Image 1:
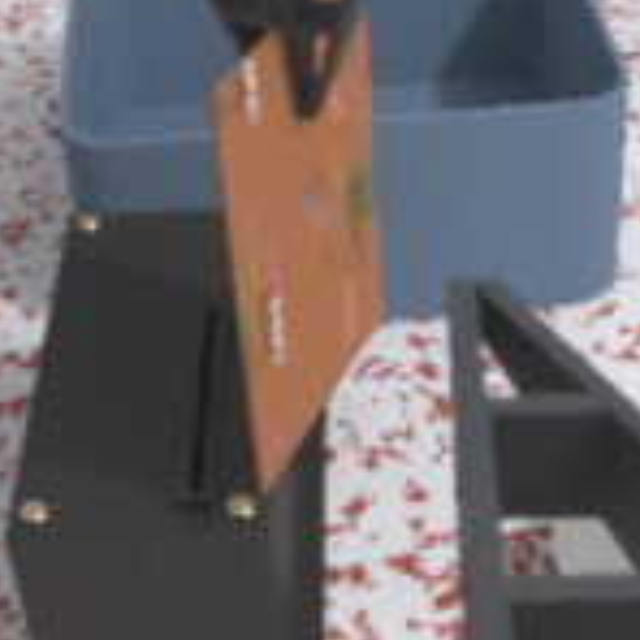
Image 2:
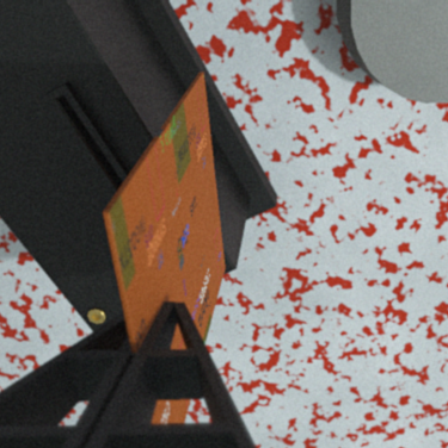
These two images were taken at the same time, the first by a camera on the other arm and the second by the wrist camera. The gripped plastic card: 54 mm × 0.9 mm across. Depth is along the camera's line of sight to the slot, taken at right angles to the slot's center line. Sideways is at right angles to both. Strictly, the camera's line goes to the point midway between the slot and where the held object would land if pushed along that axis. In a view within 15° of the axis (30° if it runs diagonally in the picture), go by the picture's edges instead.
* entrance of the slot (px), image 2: [124, 192]
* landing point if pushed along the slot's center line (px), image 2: [214, 175]
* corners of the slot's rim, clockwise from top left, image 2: [58, 102], [64, 99], [181, 270], [176, 273]
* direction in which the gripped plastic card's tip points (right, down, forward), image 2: [-0.02, -0.54, 0.84]
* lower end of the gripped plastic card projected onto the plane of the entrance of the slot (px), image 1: [325, 409]
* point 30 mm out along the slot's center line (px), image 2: [94, 240]
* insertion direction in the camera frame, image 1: [0.00, 0.77, 0.64]
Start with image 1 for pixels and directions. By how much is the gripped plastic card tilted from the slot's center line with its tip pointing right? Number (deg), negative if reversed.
1
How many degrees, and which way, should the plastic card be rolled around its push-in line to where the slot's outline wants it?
25° counterclockwise.
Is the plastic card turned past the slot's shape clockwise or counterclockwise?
clockwise
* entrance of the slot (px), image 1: [204, 392]
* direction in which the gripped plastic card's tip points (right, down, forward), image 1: [0.02, 0.76, 0.64]
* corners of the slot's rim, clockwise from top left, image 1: [207, 306], [216, 306], [201, 488], [191, 488]
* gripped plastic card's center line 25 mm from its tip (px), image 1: [315, 302]
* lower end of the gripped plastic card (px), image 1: [324, 402]
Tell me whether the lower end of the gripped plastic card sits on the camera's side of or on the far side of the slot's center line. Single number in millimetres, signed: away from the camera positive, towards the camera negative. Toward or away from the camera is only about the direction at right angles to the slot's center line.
-8.7
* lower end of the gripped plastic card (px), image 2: [213, 177]
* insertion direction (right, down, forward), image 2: [-0.04, -0.53, 0.85]
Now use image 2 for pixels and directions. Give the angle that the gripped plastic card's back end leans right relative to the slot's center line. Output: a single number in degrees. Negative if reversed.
-1
